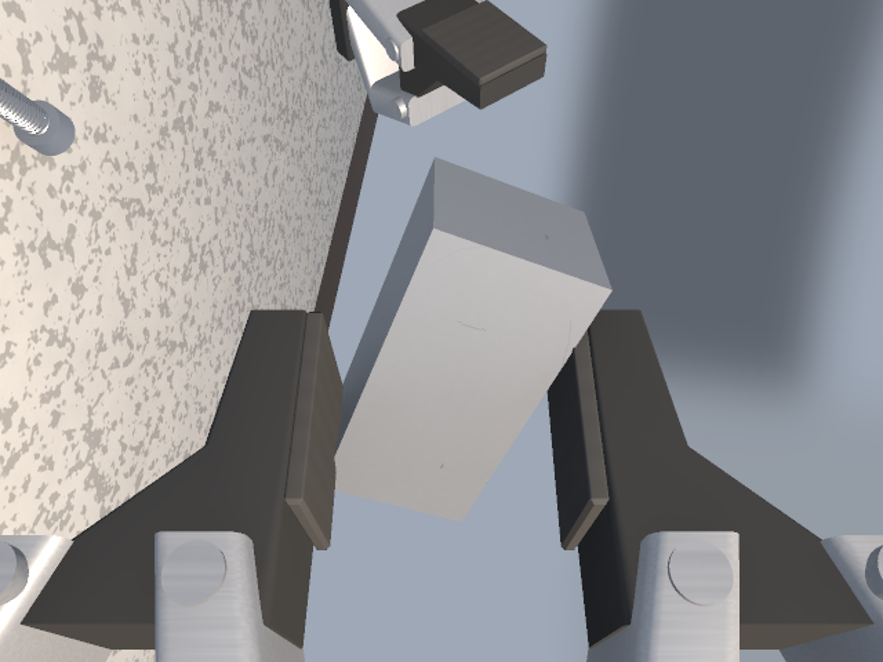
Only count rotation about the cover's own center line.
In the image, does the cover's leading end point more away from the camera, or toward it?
away
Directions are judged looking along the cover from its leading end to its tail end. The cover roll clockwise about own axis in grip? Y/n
no
